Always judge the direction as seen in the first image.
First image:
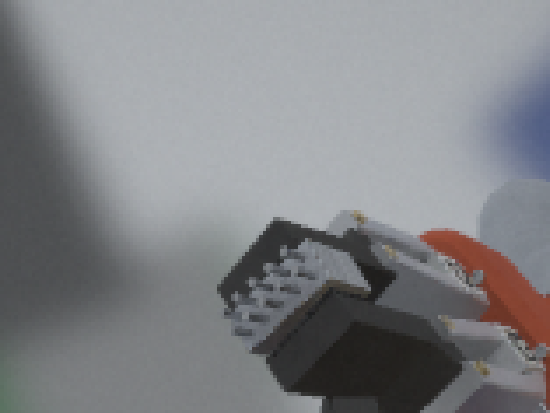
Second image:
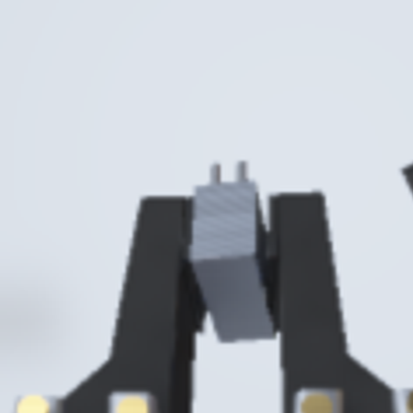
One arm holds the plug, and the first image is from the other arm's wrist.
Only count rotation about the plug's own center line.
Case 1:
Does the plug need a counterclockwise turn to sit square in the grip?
Yes
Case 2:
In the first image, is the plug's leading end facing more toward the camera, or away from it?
Toward
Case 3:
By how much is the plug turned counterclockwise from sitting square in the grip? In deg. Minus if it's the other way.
-6
